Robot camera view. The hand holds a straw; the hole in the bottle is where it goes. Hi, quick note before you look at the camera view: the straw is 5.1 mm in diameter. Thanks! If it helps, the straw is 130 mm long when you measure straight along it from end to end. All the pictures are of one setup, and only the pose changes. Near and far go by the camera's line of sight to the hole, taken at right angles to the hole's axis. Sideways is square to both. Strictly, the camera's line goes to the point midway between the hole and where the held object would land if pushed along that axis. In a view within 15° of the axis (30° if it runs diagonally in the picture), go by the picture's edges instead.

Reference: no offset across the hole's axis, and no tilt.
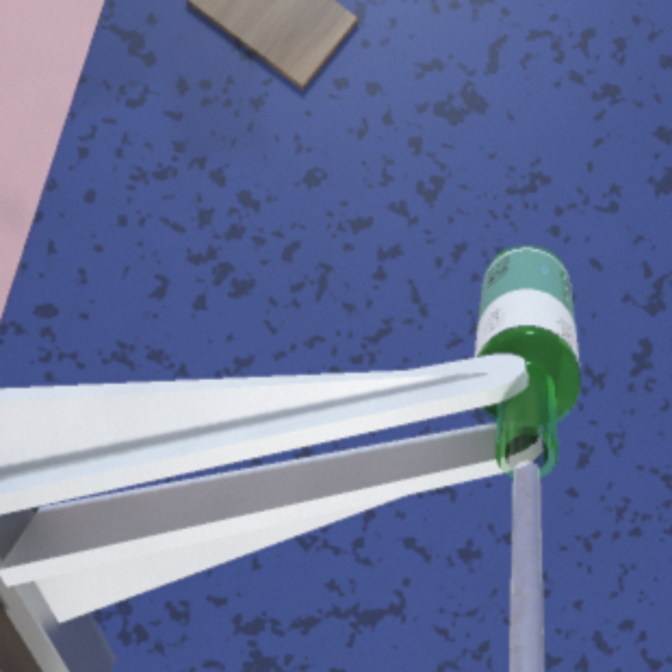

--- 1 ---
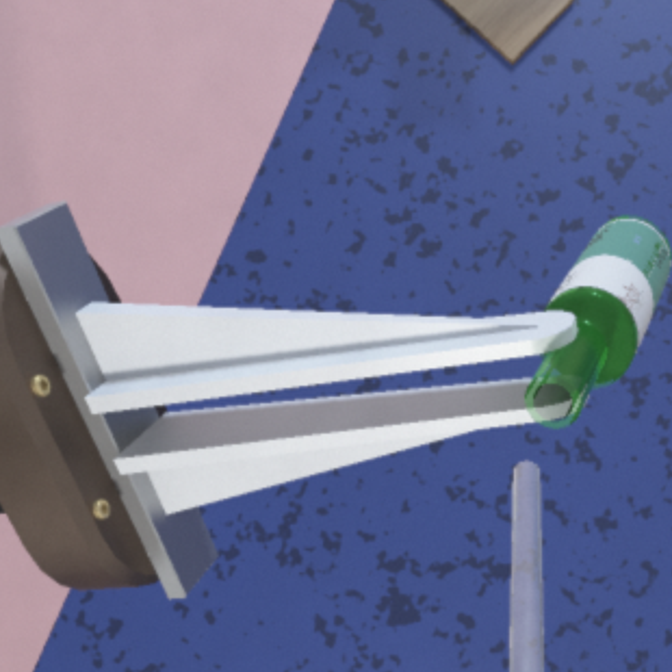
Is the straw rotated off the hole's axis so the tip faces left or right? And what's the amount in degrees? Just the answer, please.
12.3° left
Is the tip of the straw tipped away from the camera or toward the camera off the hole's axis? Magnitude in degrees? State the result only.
6.6° away

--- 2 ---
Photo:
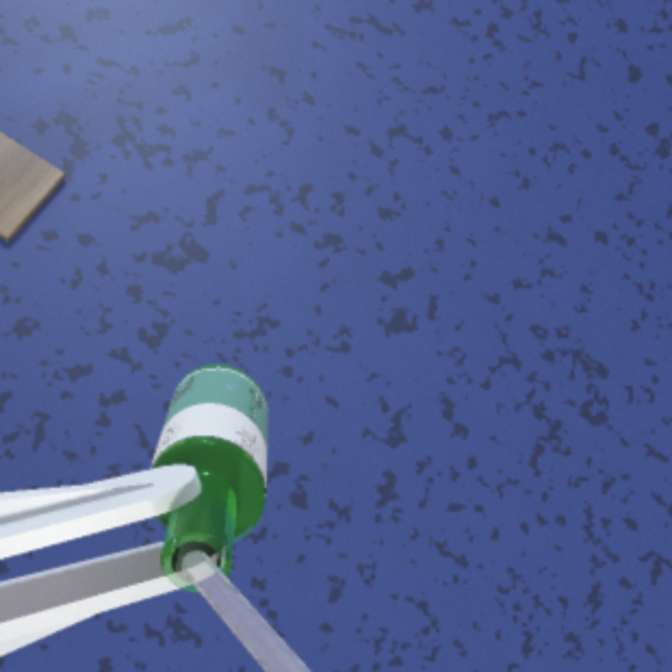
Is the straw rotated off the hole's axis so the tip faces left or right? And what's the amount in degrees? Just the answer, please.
20.4° left
